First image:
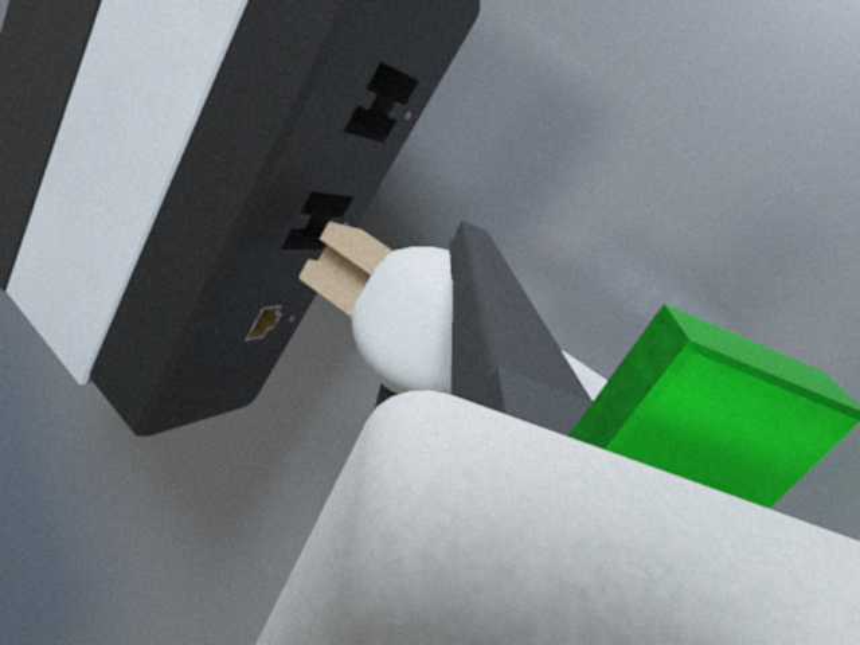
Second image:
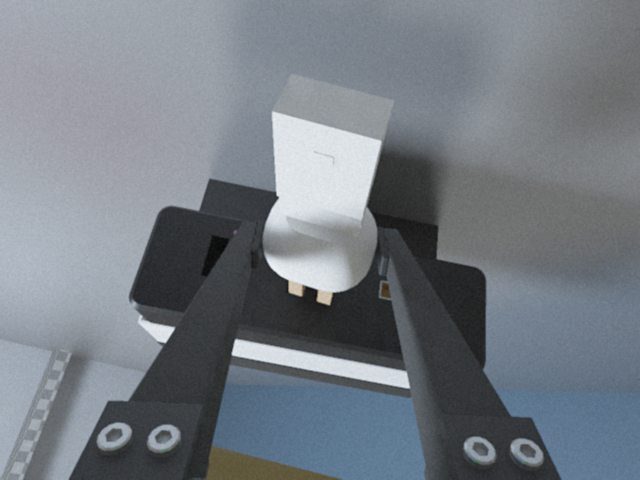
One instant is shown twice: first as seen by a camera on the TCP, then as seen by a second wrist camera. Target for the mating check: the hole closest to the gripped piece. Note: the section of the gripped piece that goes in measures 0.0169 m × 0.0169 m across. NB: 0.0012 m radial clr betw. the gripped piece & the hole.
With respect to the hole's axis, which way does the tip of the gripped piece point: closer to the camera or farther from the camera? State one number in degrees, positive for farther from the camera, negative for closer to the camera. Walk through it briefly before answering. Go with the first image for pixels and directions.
Tip at [329, 251]
30 mm back along its center line: [416, 313]
If it were straight, that would be at [407, 323]
The difference has a component of 1.5 px farther from the camera
At about 1.31 px/mm, that's 1.5 / 1.31 = 1.1 mm
Its tail end leans asin(1.1 / 30) = 2° that way, so its tip points closer to the camera
Answer: -2
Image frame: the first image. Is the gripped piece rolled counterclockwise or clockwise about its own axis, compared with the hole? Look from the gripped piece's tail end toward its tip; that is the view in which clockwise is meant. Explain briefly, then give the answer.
Across its tip, its midline runs from [315, 277] to [344, 226]
Matched to the hole, that would run from [318, 276] to [341, 225]
So it's rolled about 8° clockwise
Answer: Clockwise
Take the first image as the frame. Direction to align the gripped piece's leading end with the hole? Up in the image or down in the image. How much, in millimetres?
Up, 3.6 mm
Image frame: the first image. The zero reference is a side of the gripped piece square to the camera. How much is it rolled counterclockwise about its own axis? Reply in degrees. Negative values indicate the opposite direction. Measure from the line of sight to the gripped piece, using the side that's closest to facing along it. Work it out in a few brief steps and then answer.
Across its tip, its midline runs from [315, 277] to [344, 226]
Square to the camera, that would run from [312, 276] to [347, 227]
So it's rolled about 13° counterclockwise
Answer: 13
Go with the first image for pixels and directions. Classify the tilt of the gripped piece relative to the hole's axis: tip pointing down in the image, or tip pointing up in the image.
Down
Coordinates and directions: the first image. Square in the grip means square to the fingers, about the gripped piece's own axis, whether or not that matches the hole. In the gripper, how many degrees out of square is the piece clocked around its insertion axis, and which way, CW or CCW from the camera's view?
16° CW
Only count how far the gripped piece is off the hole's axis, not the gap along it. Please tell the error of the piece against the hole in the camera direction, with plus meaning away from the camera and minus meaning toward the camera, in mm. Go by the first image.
-5.1 mm
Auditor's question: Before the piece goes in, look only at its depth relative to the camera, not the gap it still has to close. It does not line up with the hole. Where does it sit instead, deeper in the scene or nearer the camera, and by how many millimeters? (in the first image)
Nearer the camera, 5.1 mm
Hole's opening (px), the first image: [318, 223]
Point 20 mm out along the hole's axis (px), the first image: [365, 266]
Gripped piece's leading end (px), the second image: [315, 280]
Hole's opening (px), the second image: [312, 275]
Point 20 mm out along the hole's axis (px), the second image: [317, 259]
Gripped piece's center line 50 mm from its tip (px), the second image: [322, 215]
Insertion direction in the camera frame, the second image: [-0.12, 0.39, 0.91]
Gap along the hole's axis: 11.7 mm
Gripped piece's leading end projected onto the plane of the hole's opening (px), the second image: [312, 289]
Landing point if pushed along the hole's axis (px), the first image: [301, 226]
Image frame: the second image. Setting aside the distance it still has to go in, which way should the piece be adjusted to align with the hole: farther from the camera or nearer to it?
Farther
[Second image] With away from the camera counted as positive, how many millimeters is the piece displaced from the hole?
-5.9 mm
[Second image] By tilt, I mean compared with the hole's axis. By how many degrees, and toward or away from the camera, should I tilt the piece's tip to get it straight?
4 degrees, away from the camera.
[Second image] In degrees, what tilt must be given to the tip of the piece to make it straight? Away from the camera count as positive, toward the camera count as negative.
+4°
